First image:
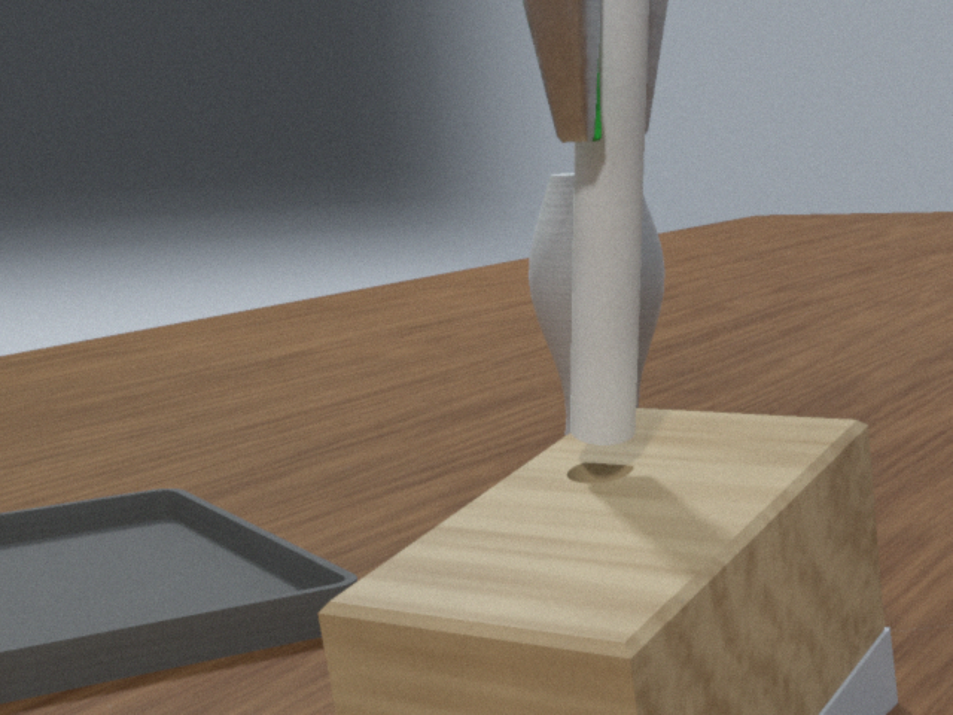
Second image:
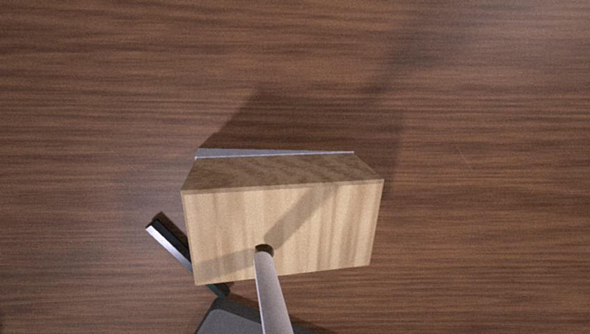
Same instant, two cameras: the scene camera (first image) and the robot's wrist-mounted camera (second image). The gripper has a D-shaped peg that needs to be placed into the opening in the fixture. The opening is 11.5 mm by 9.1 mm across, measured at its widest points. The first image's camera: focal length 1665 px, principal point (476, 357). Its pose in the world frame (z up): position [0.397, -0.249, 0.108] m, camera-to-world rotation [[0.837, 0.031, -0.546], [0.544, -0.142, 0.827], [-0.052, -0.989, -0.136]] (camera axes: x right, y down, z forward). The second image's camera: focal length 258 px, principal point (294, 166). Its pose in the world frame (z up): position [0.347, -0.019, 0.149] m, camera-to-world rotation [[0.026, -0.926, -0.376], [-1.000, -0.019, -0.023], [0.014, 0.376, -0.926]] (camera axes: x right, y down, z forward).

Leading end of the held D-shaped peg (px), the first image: (602, 430)
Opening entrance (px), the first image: (600, 470)
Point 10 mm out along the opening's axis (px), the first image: (593, 415)
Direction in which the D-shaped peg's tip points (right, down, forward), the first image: [0.01, 0.91, 0.41]
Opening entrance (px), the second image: (262, 253)
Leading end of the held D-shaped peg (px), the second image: (260, 262)
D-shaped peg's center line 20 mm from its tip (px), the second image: (266, 291)
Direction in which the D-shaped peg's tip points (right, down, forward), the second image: [-0.23, -0.19, 0.95]
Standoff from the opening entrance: 7.0 mm
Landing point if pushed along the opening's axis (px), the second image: (259, 252)
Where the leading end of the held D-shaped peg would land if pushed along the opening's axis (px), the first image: (607, 468)
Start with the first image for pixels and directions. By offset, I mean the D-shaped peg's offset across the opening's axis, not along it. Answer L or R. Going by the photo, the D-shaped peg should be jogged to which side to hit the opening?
L
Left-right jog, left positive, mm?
1.3 mm
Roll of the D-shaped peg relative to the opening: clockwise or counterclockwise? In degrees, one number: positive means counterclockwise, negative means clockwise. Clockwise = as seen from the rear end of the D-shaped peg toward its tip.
1
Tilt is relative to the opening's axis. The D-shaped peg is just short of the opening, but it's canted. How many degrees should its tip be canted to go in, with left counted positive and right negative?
-8°
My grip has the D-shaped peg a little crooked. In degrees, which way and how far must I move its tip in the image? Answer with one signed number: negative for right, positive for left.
-8°
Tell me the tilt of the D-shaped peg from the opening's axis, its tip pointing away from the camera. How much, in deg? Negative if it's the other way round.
8
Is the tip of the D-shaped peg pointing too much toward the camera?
No
